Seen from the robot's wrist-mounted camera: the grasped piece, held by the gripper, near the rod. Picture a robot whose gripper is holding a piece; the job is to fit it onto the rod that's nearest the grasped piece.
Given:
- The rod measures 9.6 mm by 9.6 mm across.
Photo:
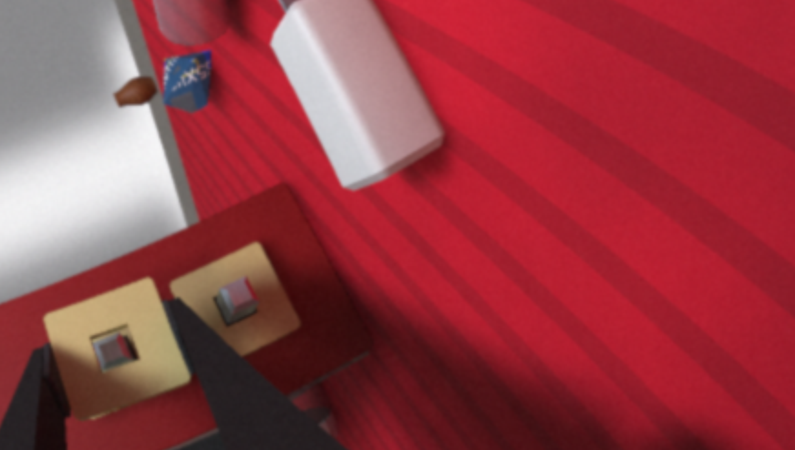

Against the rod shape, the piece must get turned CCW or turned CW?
CCW

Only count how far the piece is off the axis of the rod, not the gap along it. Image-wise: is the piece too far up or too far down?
Too far down

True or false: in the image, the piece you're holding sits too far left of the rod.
False

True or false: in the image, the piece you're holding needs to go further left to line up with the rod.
True

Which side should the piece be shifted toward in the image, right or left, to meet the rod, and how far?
Left, 2.7 mm
